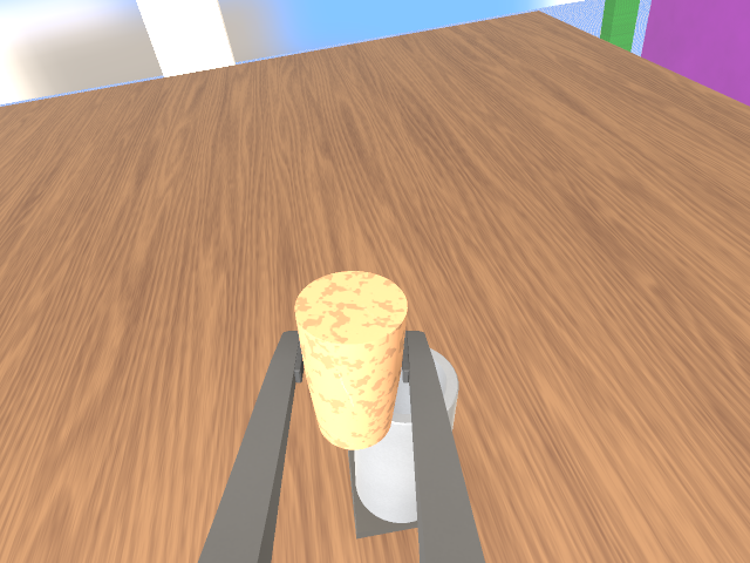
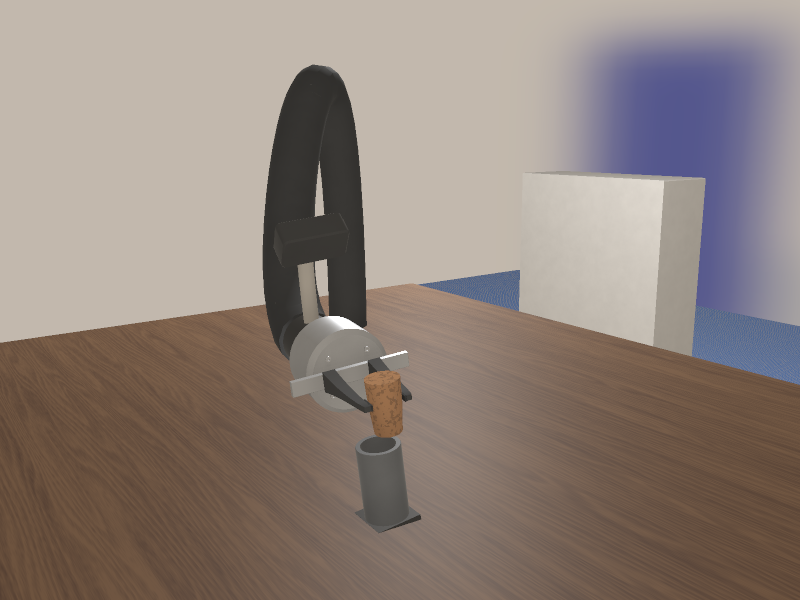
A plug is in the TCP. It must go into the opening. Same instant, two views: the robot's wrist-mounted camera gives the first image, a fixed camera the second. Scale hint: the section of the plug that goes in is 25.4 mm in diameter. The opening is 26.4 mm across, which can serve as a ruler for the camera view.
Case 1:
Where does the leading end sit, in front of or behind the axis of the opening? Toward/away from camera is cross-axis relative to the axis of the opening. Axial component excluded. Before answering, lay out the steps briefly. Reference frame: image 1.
Image 1: leading end at (355, 417), opening at (404, 379)
Image 2: leading end at (388, 431), opening at (378, 444)
Let g be the gap along the axis, d the offset away from image 1's camera, and s the offset to the right in image 1
s ≈ -14.9 mm
In image 1 it looks -11.9 mm out along the axis: 0.66 g + 0.75 d + 0.05 s = -11.9
In image 2 it looks 8.7 mm out along the axis: 0.9 g - 0.42 d - 0.15 s = 8.7
Solving: g = 0.2 mm, d = -15.0 mm
Final answer: In front

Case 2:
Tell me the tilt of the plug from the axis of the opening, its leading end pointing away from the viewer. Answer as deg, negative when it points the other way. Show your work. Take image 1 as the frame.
If it were straight, the plug would be seen about 37° from end-on
It's seen about 37° from end-on
Its tail end leans 37 - 37 = 0°
Final answer: 0

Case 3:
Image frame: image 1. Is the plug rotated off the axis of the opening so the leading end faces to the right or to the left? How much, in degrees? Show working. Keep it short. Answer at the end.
Leading end at (355, 417)
30 mm back along its center line: (352, 344)
If it were straight, that would be at (352, 344)
The difference has a component of 0.3 px to the right
At about 3.92 px/mm, that's 0.3 / 3.92 = 0.1 mm
Its tail end leans asin(0.1 / 30) = 0° that way
Final answer: 0°

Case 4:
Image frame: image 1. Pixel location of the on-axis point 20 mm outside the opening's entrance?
(407, 333)

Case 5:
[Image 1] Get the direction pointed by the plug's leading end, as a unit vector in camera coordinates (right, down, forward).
[0.00, 0.79, 0.61]

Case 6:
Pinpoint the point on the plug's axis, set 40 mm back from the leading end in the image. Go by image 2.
(382, 381)

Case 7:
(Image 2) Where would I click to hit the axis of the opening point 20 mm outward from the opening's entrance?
(374, 419)

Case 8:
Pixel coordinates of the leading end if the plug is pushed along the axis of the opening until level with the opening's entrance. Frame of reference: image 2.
(388, 431)

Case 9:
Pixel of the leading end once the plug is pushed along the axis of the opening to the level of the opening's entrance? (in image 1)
(355, 418)

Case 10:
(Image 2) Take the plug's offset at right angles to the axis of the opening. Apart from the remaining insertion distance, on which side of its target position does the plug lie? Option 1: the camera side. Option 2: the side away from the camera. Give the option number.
2
